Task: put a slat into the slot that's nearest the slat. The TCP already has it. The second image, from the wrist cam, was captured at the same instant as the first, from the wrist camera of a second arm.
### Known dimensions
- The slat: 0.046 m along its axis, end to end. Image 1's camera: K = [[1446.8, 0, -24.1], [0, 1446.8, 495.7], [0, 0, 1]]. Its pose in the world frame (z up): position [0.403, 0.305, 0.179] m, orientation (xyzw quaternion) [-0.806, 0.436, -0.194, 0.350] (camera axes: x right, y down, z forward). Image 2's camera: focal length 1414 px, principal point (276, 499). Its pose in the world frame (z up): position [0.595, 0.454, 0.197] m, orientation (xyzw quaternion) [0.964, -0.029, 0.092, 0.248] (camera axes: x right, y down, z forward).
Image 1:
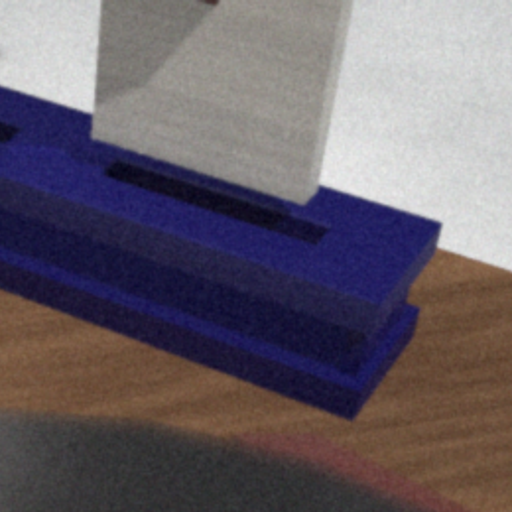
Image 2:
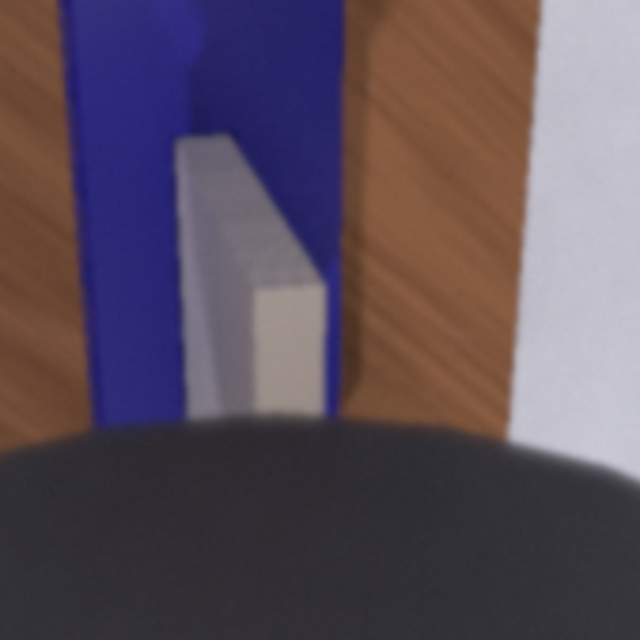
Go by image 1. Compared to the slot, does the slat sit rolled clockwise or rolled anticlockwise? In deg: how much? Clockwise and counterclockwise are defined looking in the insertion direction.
0°
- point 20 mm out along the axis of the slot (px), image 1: (226, 96)
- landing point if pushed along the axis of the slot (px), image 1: (197, 198)
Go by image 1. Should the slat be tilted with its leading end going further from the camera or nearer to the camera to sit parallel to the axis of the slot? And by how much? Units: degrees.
0°
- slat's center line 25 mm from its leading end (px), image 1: (219, 28)
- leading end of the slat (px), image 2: (208, 320)
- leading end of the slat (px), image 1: (201, 164)
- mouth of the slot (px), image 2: (210, 317)
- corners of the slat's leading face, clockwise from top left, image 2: (175, 138), (228, 134), (237, 480), (190, 485)
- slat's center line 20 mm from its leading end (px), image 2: (238, 393)
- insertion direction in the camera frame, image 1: [-0.01, 0.73, 0.68]
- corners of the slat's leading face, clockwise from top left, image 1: (91, 138), (106, 125), (317, 191), (304, 205)
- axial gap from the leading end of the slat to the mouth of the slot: 6.8 mm
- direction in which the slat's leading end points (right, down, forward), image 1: [-0.01, 0.73, 0.68]
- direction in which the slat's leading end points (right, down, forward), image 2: [-0.19, -0.47, 0.86]
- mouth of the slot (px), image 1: (212, 199)
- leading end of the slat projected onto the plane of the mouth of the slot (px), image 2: (199, 298)
